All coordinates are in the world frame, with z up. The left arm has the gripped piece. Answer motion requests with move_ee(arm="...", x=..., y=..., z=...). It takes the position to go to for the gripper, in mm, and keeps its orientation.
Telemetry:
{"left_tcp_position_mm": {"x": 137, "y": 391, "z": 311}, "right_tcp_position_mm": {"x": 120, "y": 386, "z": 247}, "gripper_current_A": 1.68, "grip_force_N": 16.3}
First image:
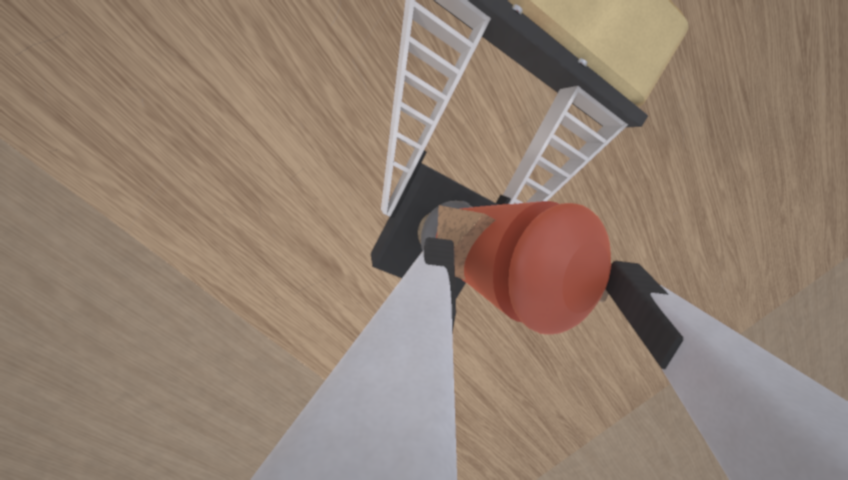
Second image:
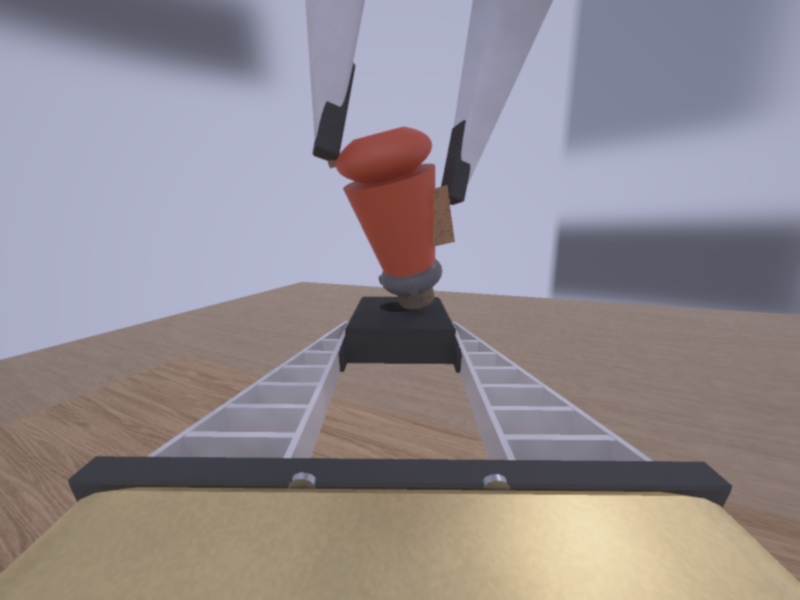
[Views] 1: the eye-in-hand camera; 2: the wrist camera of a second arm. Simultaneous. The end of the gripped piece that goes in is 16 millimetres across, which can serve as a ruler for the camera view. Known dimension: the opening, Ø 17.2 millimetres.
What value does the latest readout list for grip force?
16.3 N
